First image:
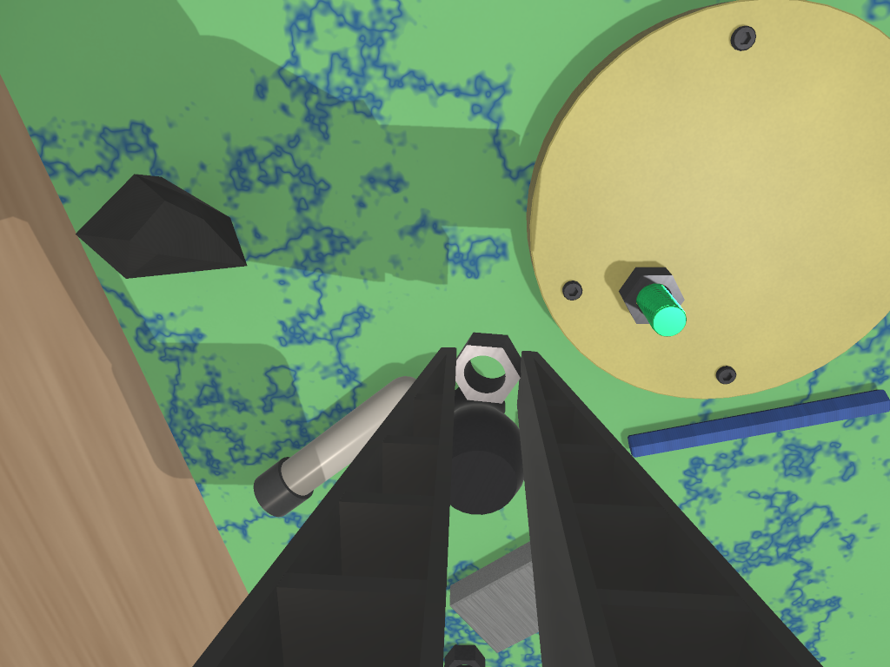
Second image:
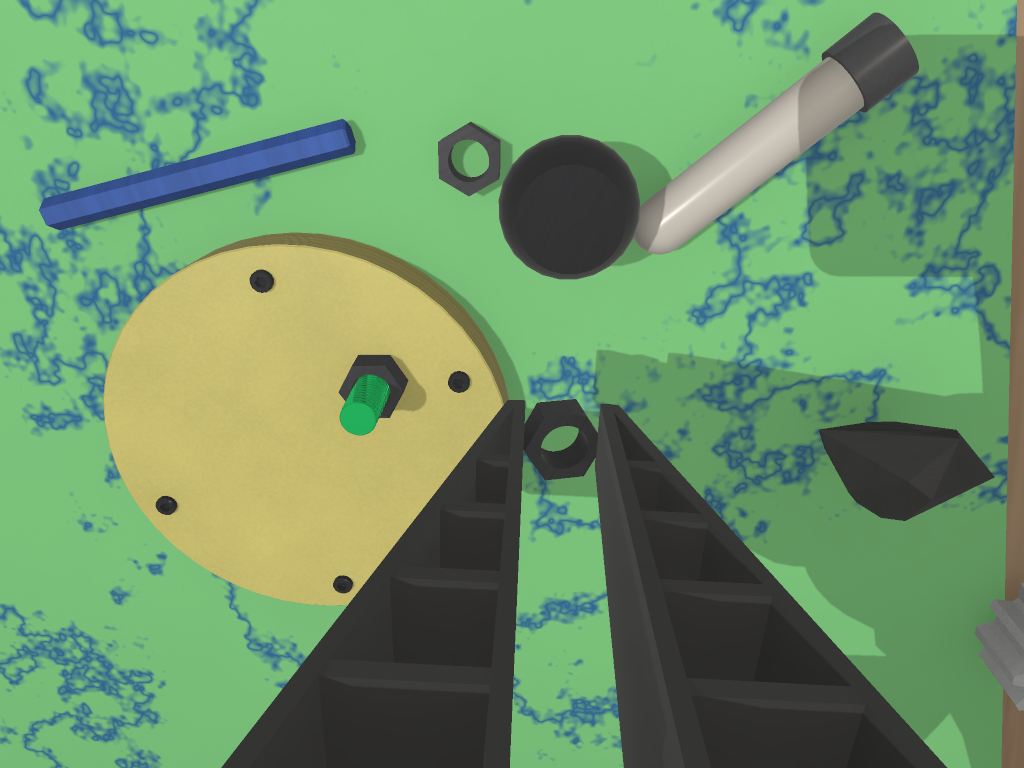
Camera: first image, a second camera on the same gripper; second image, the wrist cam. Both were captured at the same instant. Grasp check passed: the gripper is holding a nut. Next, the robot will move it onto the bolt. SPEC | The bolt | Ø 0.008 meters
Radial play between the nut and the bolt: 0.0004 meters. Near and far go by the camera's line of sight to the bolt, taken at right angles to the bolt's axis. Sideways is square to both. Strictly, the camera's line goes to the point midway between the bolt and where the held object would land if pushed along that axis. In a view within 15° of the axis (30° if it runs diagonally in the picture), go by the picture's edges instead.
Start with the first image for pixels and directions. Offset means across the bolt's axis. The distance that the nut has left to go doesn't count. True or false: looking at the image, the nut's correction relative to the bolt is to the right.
True

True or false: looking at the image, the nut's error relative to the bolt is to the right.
False

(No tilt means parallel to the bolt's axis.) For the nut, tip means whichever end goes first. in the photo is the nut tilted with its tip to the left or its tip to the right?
right

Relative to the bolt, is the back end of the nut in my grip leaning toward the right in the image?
No
